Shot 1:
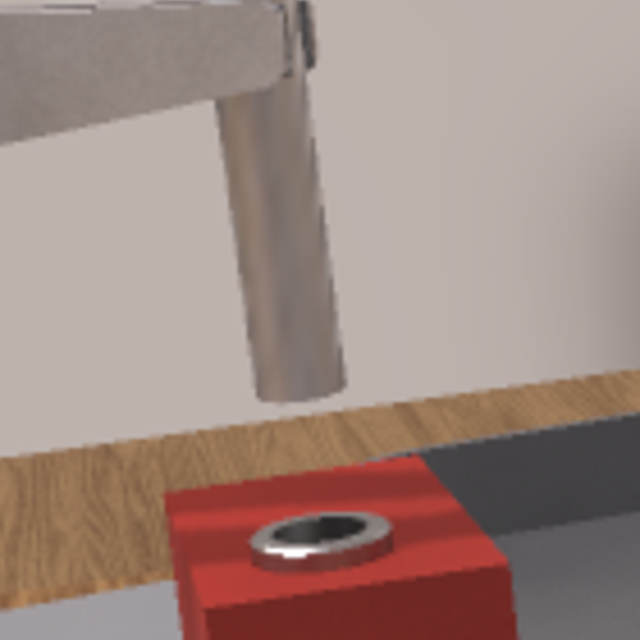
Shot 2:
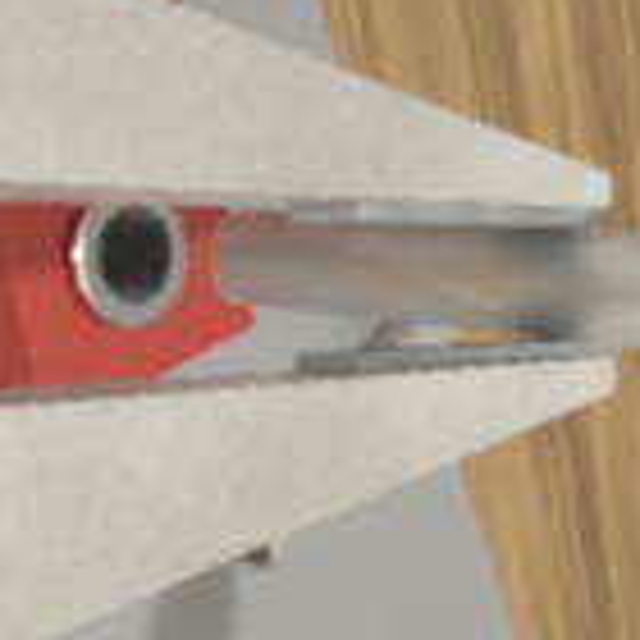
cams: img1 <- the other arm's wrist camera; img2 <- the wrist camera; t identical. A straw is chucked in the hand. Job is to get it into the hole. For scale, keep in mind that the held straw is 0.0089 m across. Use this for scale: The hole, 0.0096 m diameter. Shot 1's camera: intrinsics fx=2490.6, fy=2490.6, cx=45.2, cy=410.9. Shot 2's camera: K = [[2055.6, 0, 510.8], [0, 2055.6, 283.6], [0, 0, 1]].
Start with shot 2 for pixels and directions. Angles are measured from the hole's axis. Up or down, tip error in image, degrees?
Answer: Up 3°
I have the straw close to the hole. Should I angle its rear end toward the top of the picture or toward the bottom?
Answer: Top
